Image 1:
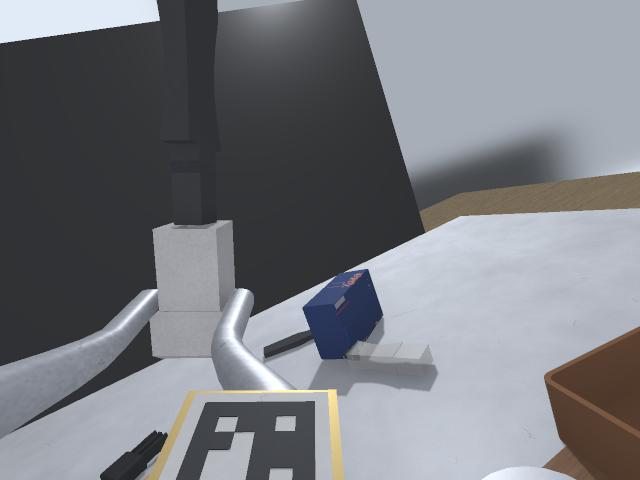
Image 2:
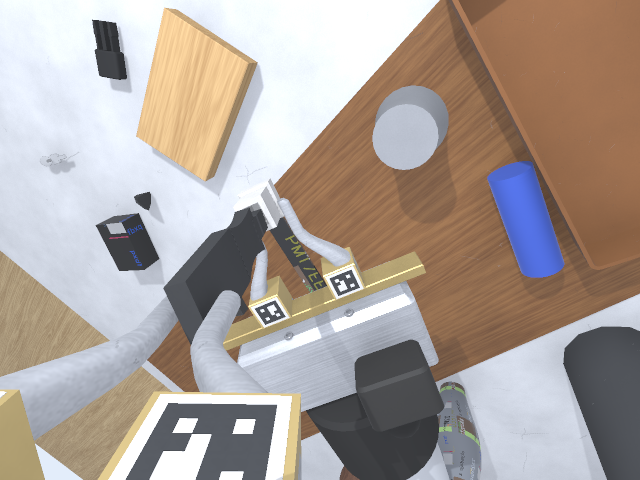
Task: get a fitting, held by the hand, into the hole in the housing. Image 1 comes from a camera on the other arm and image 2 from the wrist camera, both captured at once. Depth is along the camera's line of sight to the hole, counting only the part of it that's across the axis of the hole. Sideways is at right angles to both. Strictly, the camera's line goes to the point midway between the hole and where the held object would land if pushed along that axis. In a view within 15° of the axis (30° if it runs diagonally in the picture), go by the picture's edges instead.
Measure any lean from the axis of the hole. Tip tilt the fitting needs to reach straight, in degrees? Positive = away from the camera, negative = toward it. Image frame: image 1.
+3°

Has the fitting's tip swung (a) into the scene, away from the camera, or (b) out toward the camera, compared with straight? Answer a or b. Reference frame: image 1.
b

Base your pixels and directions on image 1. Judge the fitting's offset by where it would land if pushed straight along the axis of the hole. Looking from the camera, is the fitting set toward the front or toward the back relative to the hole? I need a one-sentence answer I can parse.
It is set toward the front.

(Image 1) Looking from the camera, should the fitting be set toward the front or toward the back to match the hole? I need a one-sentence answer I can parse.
It should be set toward the back.
